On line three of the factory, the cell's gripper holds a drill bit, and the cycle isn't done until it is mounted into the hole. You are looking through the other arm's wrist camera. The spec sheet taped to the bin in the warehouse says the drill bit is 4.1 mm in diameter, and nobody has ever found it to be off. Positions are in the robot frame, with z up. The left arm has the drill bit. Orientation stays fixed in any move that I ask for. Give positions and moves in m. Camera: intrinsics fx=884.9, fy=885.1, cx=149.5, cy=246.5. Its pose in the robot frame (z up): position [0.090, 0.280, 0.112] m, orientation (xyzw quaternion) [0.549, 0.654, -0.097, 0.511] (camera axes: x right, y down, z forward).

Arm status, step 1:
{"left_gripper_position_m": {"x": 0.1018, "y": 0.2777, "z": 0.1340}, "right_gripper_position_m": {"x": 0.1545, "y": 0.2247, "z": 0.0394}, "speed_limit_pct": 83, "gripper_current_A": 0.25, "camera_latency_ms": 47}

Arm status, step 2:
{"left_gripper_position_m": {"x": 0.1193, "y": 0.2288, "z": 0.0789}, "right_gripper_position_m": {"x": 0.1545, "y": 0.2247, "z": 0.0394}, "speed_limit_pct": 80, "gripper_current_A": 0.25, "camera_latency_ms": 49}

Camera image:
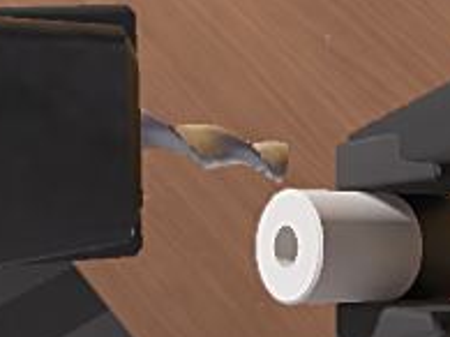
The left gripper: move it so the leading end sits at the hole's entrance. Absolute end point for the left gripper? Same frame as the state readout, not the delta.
{"x": 0.1323, "y": 0.2261, "z": 0.0761}
